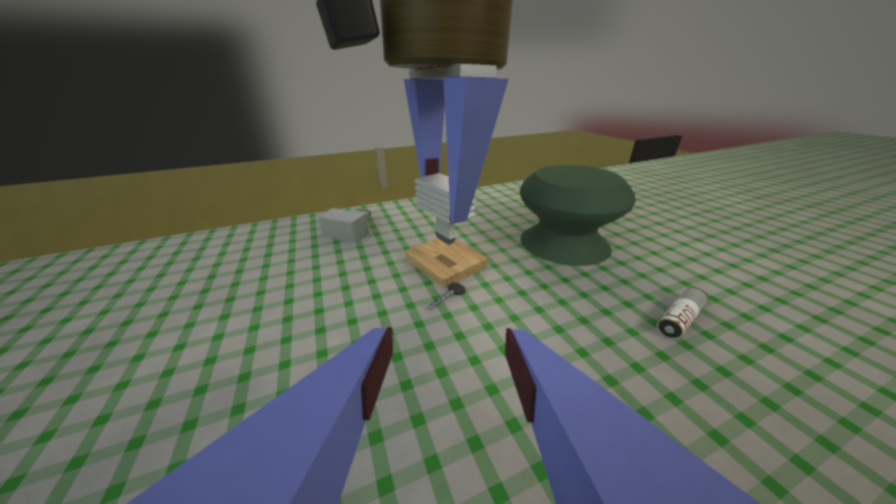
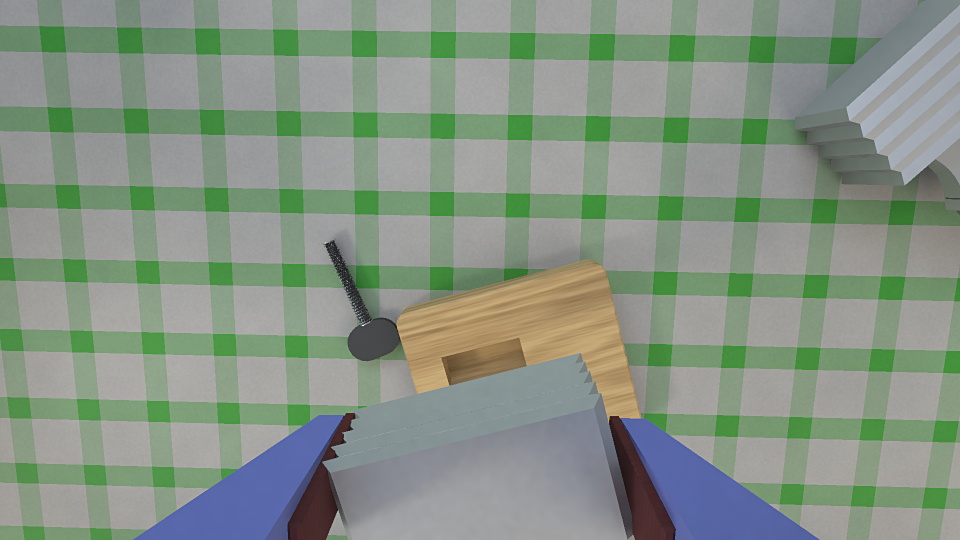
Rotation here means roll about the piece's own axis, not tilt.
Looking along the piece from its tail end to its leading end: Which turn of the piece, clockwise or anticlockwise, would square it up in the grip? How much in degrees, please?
Clockwise, 16 deg
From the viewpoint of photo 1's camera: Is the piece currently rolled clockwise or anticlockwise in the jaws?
Anticlockwise
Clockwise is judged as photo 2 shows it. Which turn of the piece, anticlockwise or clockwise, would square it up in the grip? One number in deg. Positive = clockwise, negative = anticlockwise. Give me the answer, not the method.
+16
